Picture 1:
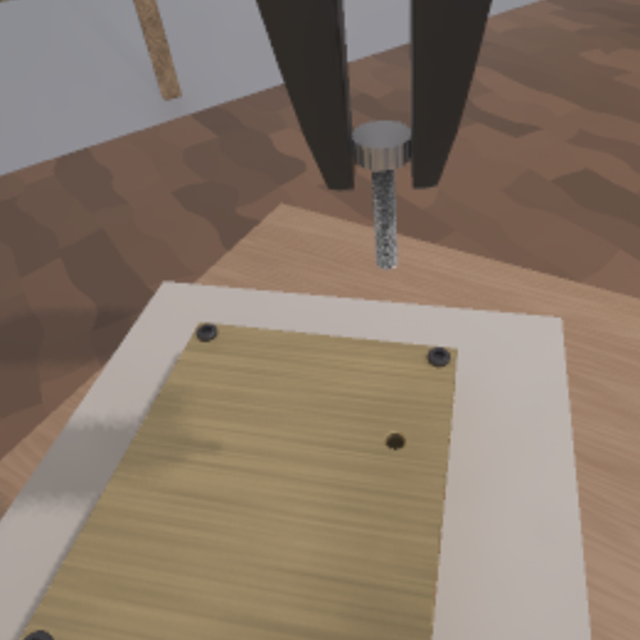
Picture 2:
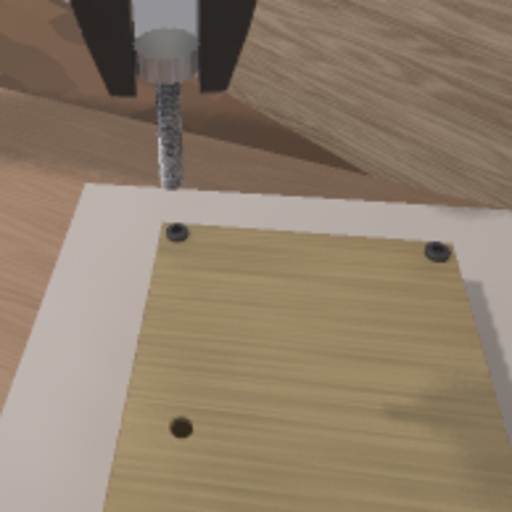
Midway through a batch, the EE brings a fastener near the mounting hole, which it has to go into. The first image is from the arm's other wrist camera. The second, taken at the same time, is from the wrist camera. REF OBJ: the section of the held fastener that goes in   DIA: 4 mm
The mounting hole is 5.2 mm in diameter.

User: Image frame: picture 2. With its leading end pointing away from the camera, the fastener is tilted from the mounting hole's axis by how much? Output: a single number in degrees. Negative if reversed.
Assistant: 0
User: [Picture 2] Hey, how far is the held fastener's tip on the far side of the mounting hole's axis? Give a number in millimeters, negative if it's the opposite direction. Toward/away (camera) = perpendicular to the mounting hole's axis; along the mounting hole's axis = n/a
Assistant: 7
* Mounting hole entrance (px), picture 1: (395,440)
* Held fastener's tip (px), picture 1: (386,263)
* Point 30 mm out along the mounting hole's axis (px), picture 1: (392,368)
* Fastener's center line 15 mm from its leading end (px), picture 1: (384,195)
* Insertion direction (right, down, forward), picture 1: [0.05, 0.76, 0.65]
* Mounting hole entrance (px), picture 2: (181,426)
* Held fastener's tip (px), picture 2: (172,184)
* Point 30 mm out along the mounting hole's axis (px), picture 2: (178,350)
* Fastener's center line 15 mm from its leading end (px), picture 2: (168,109)
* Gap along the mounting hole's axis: 68 mm
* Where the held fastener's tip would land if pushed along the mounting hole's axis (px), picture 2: (181,399)
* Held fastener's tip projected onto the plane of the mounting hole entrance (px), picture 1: (395,463)
